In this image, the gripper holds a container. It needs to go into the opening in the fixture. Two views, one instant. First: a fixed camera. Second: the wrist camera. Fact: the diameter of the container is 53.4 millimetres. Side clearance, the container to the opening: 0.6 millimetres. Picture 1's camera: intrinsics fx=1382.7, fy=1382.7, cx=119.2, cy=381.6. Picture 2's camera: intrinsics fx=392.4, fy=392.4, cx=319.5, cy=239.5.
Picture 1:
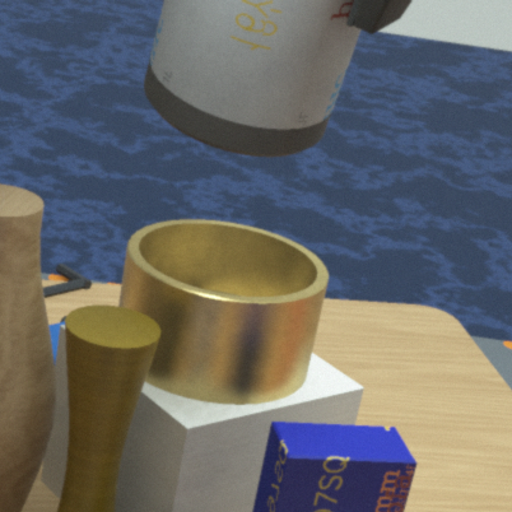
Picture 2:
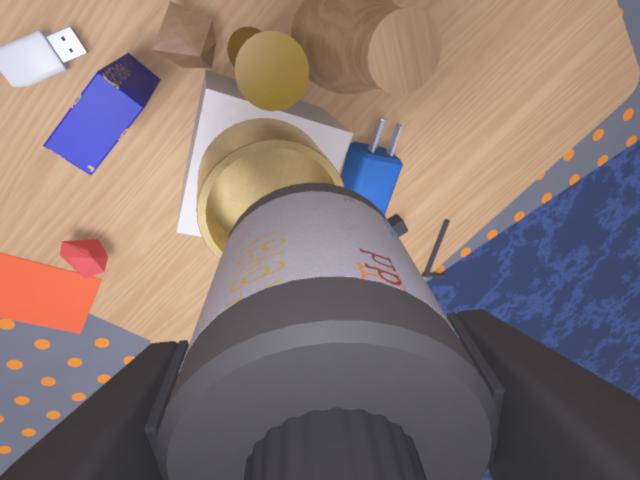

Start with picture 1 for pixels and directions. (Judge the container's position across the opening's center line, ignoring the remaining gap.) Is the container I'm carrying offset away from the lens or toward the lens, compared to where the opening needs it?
It's offset toward the lens.
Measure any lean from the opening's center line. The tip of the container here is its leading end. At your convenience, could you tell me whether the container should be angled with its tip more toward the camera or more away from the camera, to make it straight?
Toward
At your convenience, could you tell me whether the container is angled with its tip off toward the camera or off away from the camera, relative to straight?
Away
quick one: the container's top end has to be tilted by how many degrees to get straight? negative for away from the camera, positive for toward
-10°
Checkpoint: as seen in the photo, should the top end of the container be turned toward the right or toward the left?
left
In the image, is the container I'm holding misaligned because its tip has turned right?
No
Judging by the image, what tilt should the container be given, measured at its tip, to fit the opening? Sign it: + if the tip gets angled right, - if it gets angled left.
6°
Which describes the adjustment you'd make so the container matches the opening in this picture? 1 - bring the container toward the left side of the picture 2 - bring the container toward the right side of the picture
2
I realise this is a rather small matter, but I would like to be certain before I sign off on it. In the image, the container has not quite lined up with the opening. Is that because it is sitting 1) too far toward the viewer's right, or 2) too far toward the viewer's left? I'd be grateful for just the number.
2
